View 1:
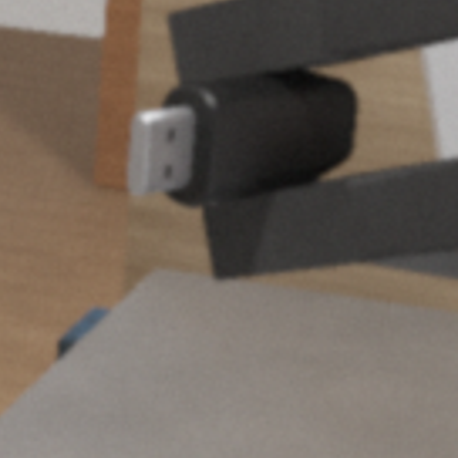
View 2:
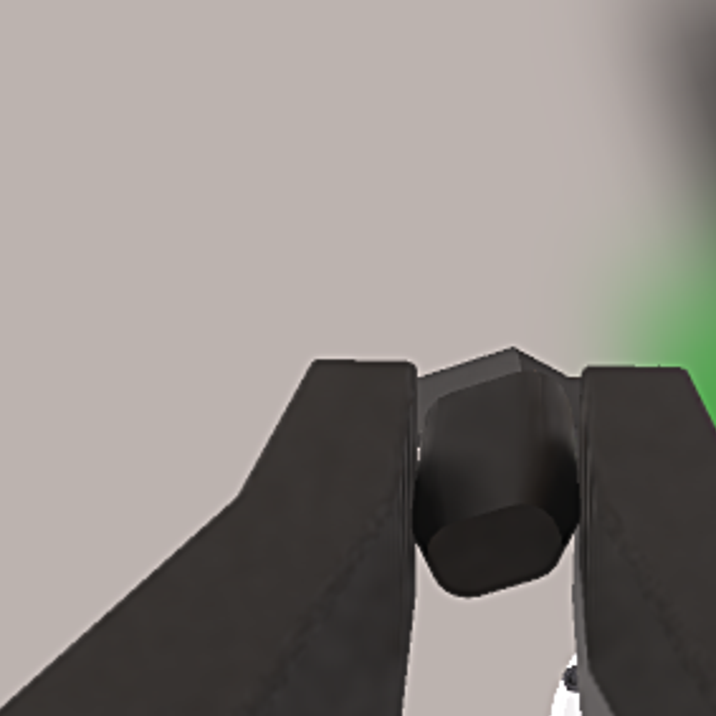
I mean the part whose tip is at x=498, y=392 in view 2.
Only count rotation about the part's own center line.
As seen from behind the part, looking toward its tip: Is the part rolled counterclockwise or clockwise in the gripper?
Counterclockwise
